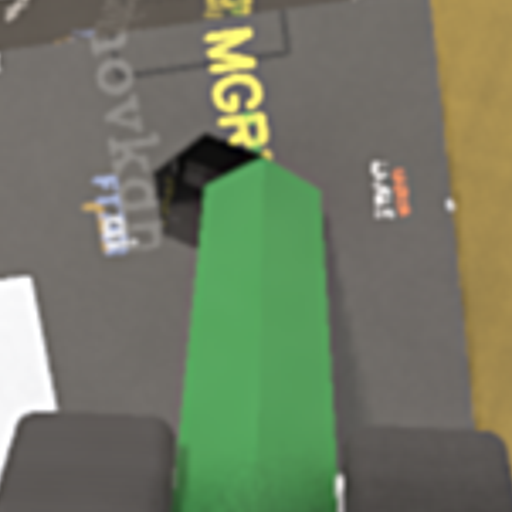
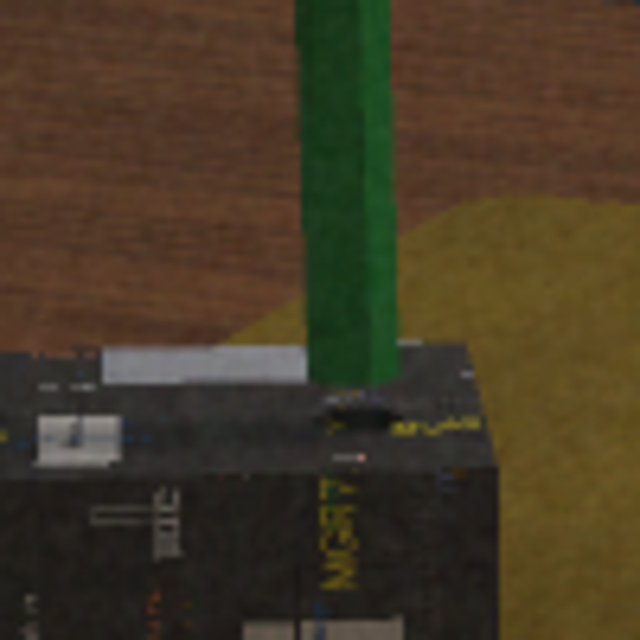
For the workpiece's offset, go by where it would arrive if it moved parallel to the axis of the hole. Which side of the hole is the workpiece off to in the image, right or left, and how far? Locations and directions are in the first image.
Right, 4.0 mm

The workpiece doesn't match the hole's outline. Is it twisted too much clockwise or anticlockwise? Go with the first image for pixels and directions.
clockwise
